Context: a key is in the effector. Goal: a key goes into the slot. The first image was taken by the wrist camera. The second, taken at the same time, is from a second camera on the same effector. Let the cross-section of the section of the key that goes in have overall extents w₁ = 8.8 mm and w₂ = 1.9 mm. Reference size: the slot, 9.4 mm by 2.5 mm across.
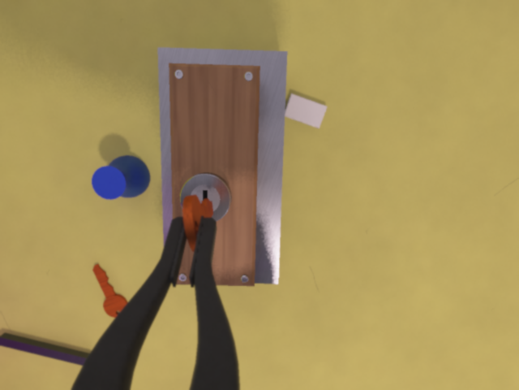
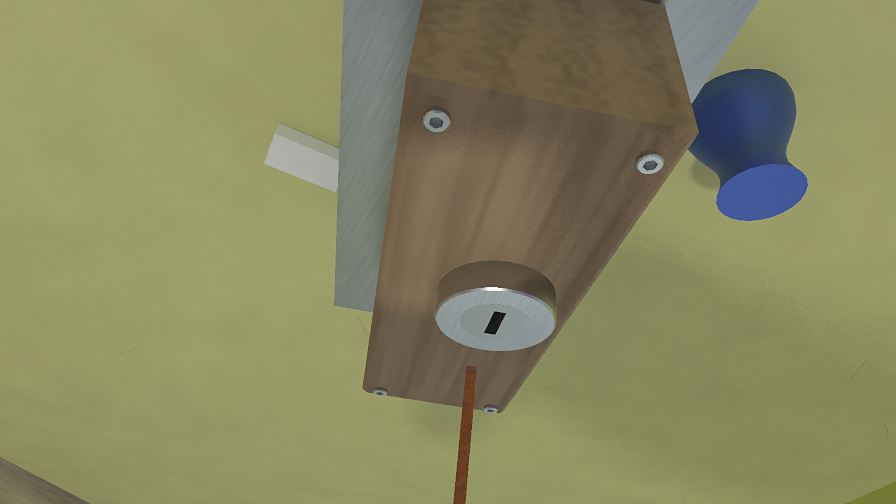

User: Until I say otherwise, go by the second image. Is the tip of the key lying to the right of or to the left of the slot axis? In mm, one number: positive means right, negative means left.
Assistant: -4
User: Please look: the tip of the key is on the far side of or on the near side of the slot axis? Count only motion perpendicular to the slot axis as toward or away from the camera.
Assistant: near side
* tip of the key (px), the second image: (471, 369)
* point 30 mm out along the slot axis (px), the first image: (193, 213)
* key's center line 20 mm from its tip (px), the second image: (462, 474)
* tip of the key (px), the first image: (210, 203)
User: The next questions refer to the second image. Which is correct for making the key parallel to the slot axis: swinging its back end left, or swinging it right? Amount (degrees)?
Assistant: right, 1°
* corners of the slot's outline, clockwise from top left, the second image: (494, 310), (506, 313), (495, 334), (483, 332)
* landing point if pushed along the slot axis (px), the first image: (213, 199)
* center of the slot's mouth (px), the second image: (494, 323)
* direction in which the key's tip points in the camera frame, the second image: [0.11, -0.81, 0.57]
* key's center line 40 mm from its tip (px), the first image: (194, 224)
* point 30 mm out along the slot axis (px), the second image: (488, 469)
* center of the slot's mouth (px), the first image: (205, 199)
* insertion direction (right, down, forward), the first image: [-0.01, -0.18, 0.98]
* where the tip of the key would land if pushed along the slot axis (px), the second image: (475, 320)
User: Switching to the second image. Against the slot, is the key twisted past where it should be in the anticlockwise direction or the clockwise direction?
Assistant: anticlockwise
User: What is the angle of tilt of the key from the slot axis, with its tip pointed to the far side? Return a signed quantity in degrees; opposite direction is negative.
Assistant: -2
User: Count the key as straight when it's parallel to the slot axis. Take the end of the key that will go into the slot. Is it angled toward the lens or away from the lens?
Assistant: Toward the lens
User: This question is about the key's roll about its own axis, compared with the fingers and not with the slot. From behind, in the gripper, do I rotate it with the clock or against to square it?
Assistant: with
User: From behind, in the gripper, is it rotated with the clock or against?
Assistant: against
